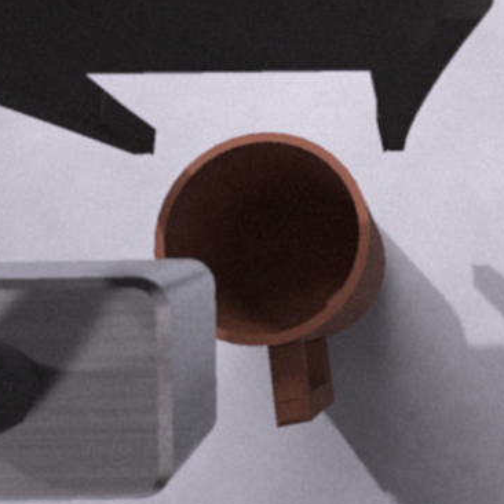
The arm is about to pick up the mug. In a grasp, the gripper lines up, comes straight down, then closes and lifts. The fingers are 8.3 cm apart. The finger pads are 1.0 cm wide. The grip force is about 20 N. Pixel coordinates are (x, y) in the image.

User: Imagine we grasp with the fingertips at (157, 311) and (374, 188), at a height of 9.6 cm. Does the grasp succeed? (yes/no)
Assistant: no
